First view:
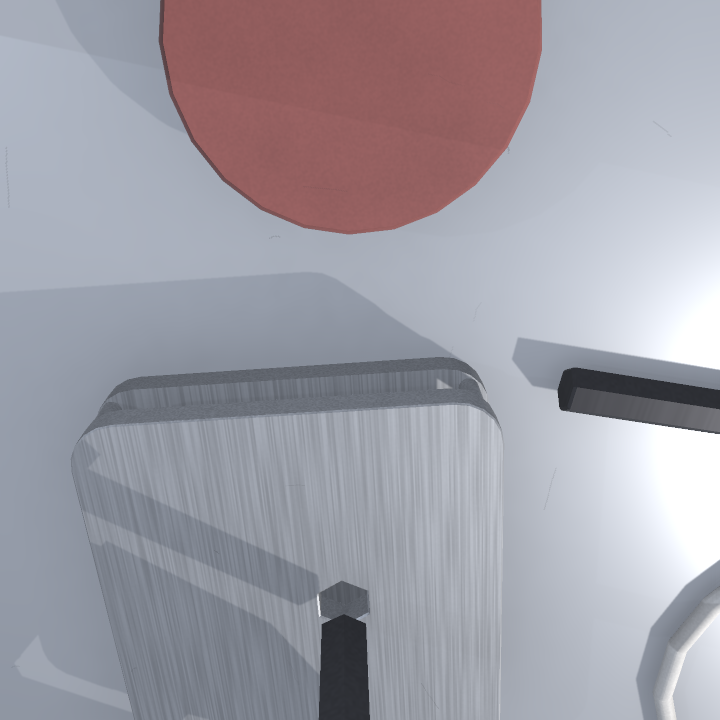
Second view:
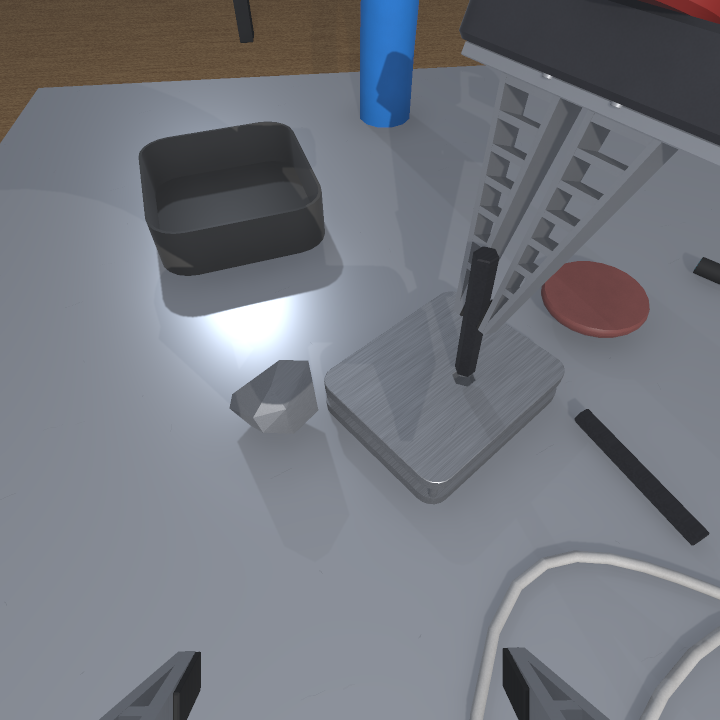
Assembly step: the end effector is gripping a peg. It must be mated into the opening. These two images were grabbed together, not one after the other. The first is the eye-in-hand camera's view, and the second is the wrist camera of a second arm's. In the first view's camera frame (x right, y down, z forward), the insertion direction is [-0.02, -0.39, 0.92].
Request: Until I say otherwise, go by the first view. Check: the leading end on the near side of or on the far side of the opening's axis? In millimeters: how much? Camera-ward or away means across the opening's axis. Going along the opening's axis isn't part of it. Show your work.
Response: The first view: leading end at (343, 631), opening at (343, 604)
The second view: leading end at (464, 369), opening at (464, 377)
Let g be the gap along the axis, d the offset away from the first view's camera, and s the offset to the right in the first view
s ≈ 0.1 mm
In the first view it looks 6.4 mm out along the axis: 0.66 g + 0.75 d = 6.4
In the second view it looks 4.6 mm out along the axis: 0.63 g - 0.63 d - 0.46 s = 4.6
Solving: g = 8.5 mm, d = 1.1 mm
=> 1.1 mm to the far side
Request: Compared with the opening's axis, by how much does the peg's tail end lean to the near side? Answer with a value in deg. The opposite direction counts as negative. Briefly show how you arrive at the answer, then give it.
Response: If it were straight, the peg would be seen about 43° from end-on
It's seen about 46° from end-on
Its tail end leans 46 - 43 = 3° to the far side, so its leading end points to the near side
=> -3
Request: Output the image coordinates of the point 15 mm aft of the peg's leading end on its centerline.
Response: (344, 680)
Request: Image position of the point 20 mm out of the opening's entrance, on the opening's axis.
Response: (343, 663)
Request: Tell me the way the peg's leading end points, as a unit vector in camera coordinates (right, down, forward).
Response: [-0.02, -0.43, 0.90]
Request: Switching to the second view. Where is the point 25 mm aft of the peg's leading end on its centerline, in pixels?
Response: (469, 343)
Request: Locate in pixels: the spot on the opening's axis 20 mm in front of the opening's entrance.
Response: (468, 356)
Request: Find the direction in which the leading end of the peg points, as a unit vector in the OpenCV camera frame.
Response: [0.04, 0.62, 0.79]
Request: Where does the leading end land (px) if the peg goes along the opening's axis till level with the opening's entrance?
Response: (462, 377)
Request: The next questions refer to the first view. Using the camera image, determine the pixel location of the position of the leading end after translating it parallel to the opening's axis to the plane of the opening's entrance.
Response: (343, 607)
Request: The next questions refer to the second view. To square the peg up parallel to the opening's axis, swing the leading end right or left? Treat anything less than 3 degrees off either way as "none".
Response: none
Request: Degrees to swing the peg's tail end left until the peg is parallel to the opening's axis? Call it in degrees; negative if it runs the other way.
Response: -1
